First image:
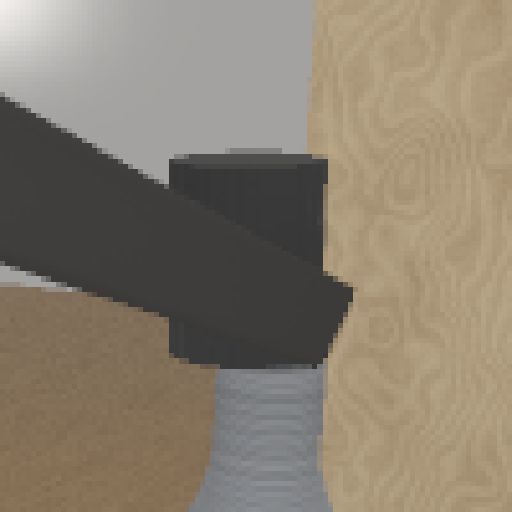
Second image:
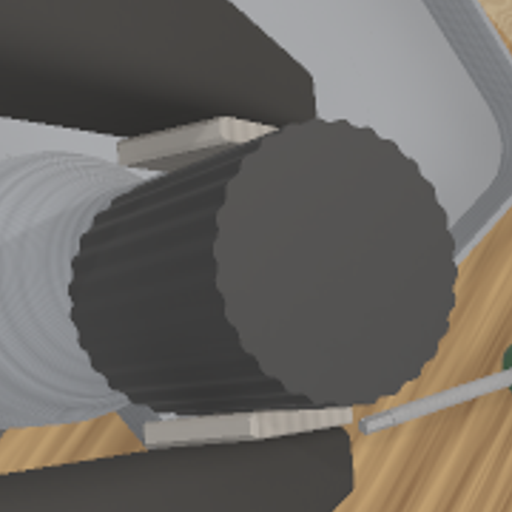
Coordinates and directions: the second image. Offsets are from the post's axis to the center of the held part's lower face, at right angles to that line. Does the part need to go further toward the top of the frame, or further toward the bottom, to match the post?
Further toward the top
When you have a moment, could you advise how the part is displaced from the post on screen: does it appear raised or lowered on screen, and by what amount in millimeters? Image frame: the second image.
Lowered, 4.6 mm
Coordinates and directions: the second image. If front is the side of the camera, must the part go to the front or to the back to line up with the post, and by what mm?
To the back, 7.9 mm.
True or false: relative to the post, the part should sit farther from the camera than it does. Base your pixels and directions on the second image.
True
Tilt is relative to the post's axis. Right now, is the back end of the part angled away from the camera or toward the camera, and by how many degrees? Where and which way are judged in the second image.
Toward the camera, 2 degrees
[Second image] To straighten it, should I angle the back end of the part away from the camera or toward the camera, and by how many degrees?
Away from the camera, 2 degrees
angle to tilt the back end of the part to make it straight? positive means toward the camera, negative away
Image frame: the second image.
-2°
